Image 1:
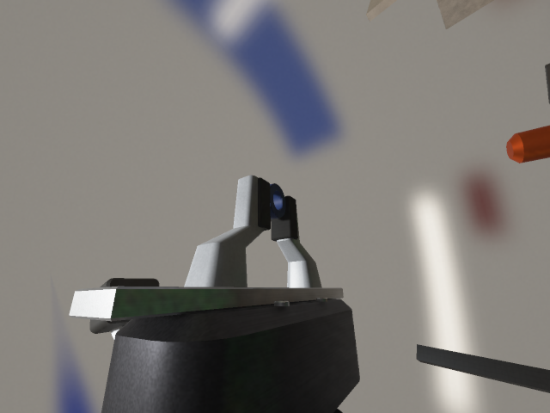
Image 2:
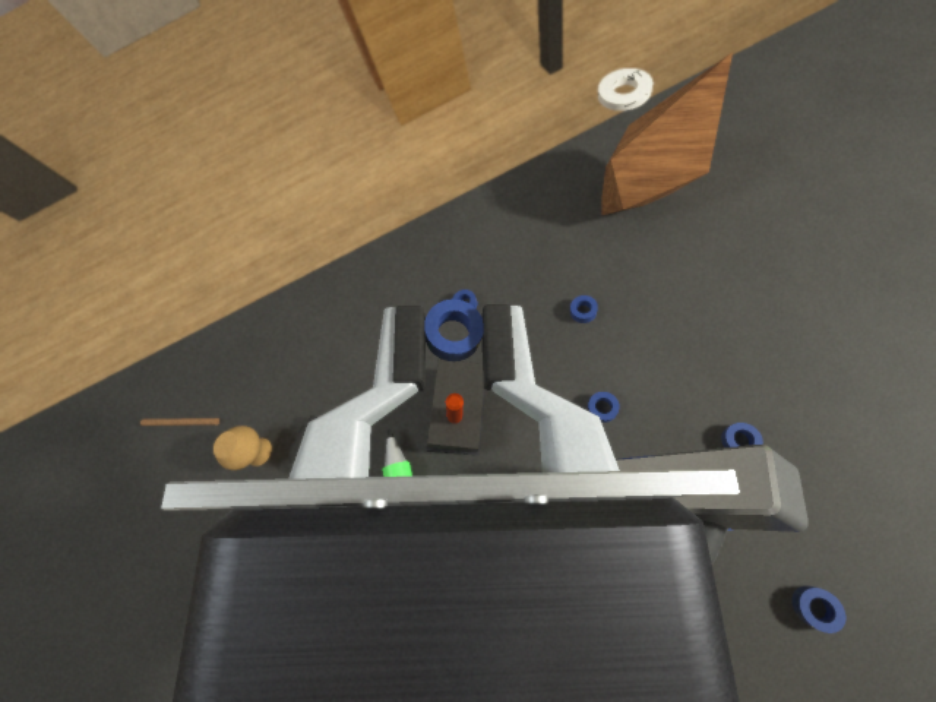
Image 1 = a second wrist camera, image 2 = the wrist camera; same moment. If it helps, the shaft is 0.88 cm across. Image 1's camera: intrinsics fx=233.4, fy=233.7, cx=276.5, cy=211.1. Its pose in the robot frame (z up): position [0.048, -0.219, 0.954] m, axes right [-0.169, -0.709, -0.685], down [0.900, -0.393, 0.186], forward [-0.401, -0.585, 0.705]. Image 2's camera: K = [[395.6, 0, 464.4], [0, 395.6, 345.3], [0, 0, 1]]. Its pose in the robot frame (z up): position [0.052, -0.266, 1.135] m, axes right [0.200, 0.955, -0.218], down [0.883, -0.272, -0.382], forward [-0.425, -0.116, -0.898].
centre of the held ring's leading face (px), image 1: (278, 200)
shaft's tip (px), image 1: (509, 150)
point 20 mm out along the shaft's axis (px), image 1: (429, 167)
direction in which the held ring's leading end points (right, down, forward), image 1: [0.87, -0.14, -0.46]
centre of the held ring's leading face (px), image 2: (452, 335)
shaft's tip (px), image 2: (454, 400)
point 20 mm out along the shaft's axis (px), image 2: (454, 389)
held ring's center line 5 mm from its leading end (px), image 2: (453, 328)
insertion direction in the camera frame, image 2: [-0.02, 0.37, 0.93]
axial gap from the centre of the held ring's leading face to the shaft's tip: 81.2 mm
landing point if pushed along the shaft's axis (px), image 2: (454, 401)
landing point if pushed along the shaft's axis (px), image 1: (509, 150)
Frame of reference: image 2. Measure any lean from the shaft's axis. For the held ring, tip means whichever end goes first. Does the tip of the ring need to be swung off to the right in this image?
Yes.
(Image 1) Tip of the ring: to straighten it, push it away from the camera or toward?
Toward
